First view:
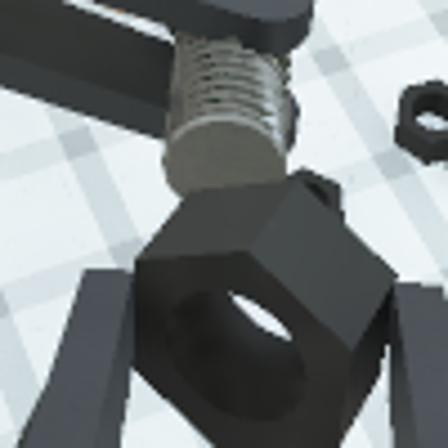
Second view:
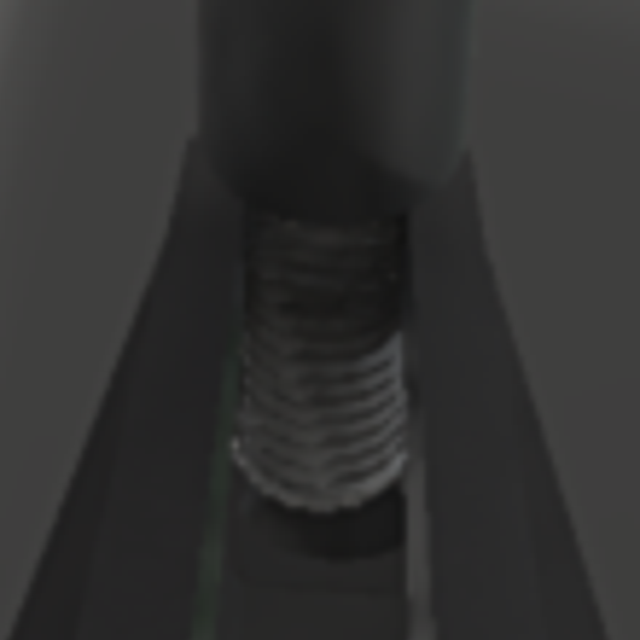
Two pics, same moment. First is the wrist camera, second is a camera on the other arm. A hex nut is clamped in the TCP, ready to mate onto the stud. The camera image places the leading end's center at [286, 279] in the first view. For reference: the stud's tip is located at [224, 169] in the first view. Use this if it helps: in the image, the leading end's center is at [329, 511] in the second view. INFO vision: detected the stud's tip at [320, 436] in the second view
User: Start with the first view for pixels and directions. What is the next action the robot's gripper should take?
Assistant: Swing the hex nut's back end 23° right, pivoting on its leading end. Move the hex nut 6 mm left. Then slide it straight on.
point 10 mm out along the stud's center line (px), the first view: [219, 240]
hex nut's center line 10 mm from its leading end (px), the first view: [235, 355]
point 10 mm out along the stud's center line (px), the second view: [317, 535]
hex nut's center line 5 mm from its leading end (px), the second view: [325, 577]
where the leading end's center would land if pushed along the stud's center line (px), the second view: [335, 365]
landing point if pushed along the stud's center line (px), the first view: [288, 168]
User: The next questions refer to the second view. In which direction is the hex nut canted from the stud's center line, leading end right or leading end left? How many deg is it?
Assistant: right, 2°
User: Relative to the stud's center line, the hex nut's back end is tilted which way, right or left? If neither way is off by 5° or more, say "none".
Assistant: none
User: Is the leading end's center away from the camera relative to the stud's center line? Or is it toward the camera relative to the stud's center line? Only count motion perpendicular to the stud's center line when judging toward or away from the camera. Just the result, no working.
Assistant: away
